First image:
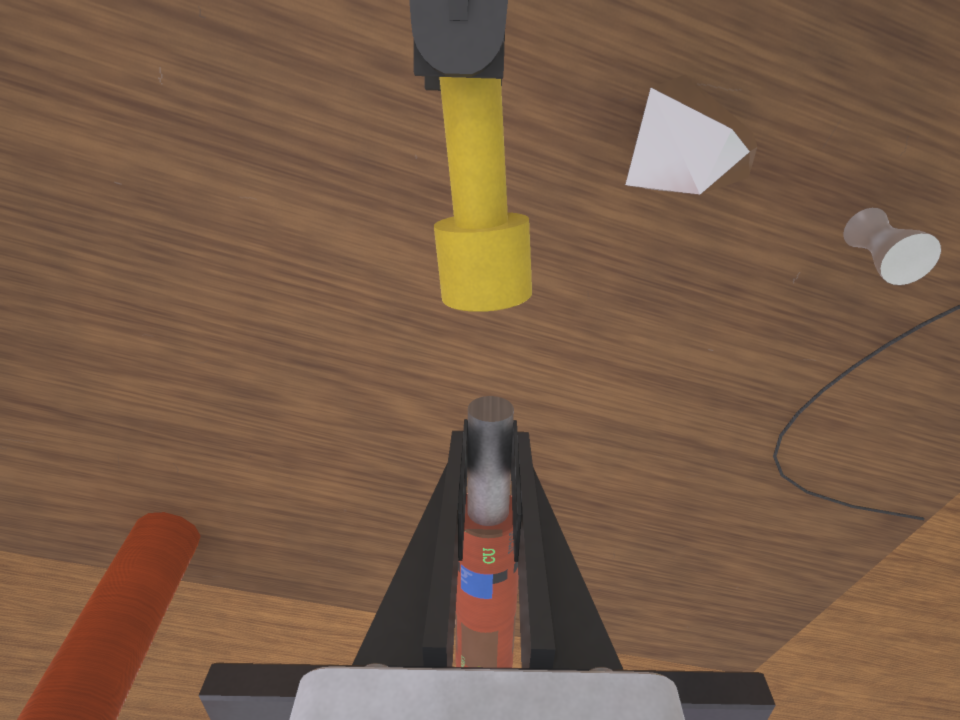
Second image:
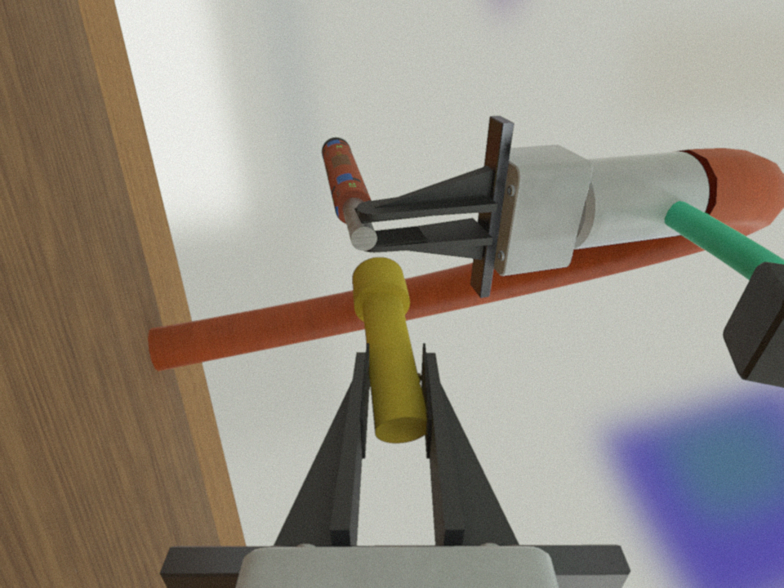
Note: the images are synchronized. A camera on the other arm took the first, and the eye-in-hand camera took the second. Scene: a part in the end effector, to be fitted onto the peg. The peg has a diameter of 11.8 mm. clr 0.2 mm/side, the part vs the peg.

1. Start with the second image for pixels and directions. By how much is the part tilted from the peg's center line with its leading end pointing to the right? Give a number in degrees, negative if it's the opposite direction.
5
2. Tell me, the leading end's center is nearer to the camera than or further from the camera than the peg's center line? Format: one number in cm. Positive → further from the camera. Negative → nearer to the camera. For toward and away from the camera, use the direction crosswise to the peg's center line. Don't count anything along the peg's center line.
0.17
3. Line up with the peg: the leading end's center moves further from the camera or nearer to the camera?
Nearer
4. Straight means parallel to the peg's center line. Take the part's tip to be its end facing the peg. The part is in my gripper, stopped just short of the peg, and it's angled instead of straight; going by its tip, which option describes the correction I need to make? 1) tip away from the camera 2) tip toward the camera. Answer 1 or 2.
1
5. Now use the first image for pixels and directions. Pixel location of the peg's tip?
(490, 408)
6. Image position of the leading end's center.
(487, 296)
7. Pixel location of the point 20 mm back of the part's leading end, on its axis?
(480, 206)
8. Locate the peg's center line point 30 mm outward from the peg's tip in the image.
(493, 299)
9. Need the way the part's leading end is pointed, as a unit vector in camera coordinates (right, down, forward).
[0.07, 0.90, 0.42]
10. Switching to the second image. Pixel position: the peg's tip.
(363, 239)
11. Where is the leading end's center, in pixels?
(377, 277)
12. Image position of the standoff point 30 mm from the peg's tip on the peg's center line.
(374, 273)
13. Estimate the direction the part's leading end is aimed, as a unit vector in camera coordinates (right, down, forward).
[-0.13, -0.62, 0.77]
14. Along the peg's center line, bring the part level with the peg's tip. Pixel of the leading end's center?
(366, 242)
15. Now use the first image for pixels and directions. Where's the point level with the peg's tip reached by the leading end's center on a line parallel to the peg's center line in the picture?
(484, 410)
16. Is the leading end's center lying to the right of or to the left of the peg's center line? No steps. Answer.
Left
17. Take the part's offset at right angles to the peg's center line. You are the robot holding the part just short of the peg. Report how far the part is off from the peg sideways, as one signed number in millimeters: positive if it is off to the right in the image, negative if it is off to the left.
-1.5 mm
